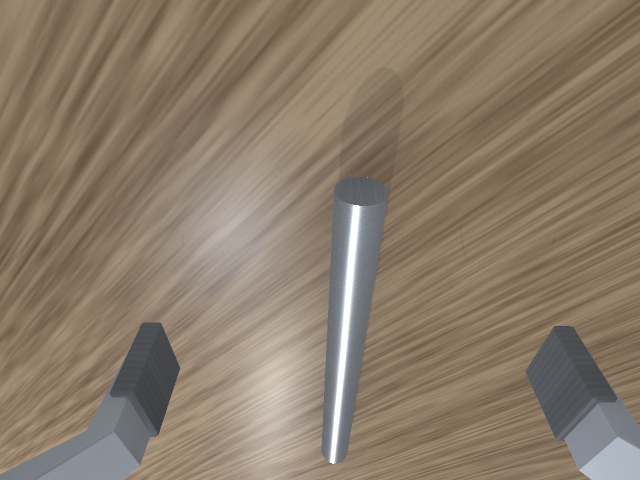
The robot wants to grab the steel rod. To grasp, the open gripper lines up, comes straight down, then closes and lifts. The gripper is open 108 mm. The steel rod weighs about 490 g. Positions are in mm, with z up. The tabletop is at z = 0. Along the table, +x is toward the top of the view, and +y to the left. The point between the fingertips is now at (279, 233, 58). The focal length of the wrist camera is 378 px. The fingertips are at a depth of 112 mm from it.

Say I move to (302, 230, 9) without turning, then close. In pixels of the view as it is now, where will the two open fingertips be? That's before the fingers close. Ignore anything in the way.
(205, 191) and (510, 193)

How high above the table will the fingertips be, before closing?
9 mm

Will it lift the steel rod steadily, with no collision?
No
